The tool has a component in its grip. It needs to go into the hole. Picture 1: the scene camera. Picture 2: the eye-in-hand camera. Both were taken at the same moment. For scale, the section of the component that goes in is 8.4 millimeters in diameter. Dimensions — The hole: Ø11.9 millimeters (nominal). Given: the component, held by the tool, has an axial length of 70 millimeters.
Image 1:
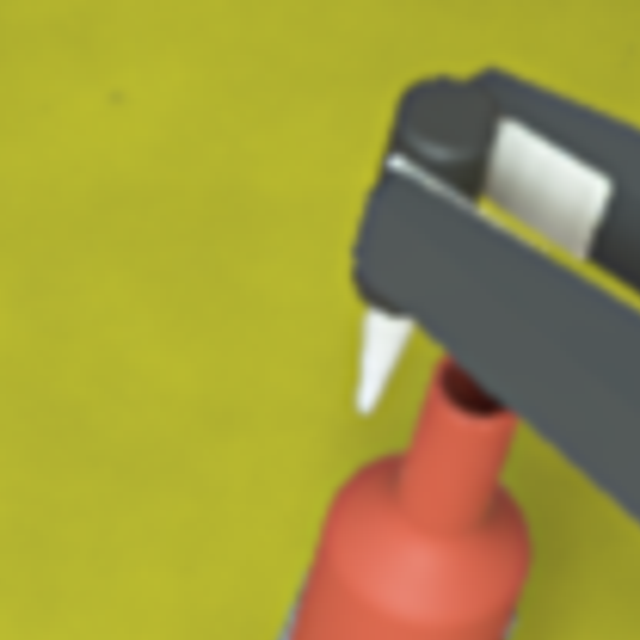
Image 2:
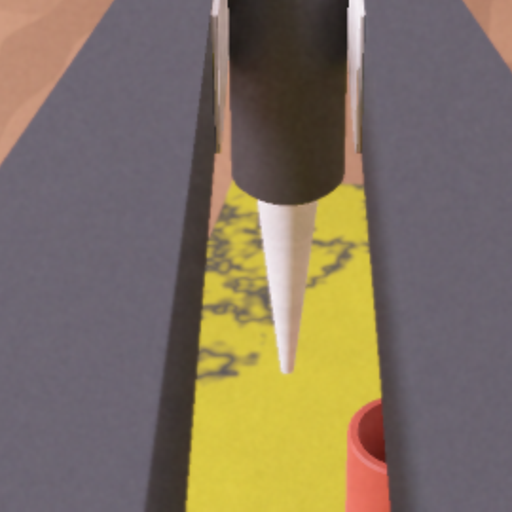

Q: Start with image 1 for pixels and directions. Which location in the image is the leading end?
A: (365, 406)
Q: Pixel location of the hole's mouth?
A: (480, 383)
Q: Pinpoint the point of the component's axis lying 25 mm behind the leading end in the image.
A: (393, 307)
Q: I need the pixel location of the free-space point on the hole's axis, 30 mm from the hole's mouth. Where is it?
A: (520, 265)
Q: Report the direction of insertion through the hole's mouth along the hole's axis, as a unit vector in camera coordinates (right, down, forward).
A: [-0.05, 0.53, 0.85]
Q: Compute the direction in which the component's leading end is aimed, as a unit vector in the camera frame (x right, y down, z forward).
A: [-0.04, 0.54, 0.84]
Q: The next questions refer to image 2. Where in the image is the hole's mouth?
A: (403, 432)
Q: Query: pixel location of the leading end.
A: (287, 369)
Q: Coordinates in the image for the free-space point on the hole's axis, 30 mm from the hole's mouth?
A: (412, 241)
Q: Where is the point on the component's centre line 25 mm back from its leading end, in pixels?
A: (287, 216)
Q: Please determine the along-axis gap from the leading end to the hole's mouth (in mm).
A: 1.1
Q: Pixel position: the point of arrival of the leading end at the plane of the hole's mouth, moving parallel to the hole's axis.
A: (287, 375)
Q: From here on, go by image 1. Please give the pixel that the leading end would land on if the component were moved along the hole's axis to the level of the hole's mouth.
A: (364, 410)
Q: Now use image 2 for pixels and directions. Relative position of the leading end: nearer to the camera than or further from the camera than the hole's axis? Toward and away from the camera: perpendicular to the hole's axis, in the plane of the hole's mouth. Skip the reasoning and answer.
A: further
